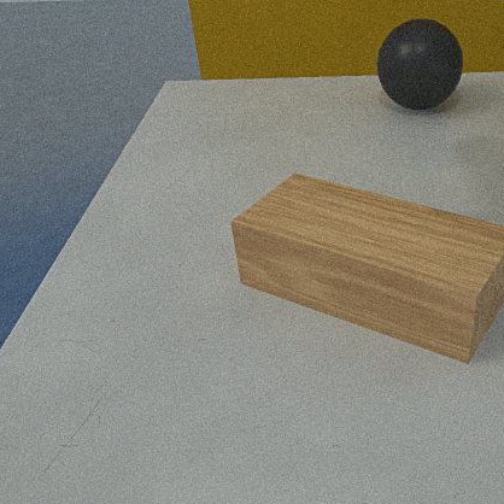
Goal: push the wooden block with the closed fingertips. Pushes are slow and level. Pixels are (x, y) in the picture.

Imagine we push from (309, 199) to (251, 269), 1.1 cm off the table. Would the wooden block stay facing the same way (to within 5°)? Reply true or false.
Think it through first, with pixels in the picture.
In the picture, it goes mostly down.
The center of mass is at (372, 258). Projected to the push's height, it's at (372, 271).
The push's line passes left of the center of mass.
Pushing down, left of the center of mass, turns it counterclockwise.
Answer: false
